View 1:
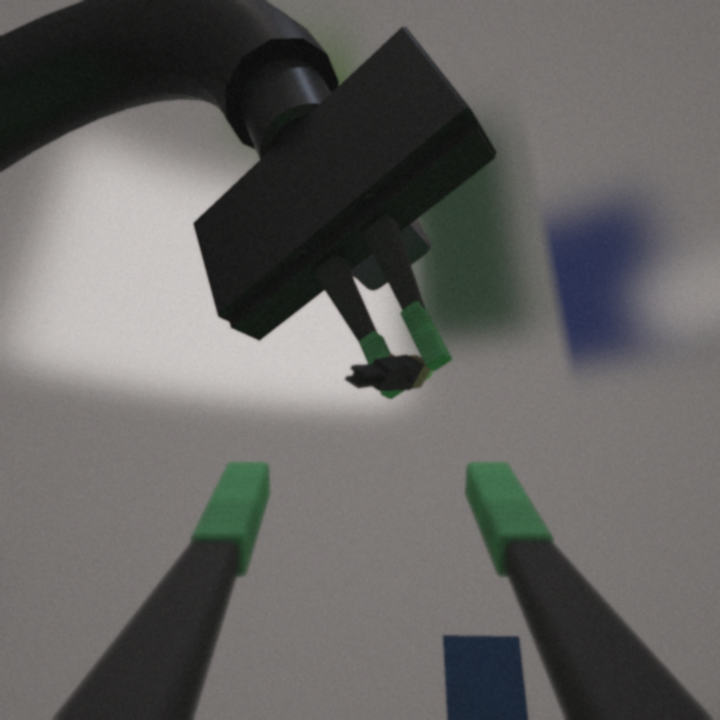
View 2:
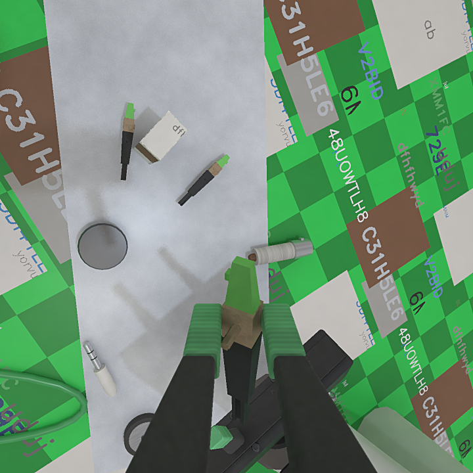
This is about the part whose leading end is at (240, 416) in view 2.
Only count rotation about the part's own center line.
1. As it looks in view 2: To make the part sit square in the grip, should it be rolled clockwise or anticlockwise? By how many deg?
27° anticlockwise
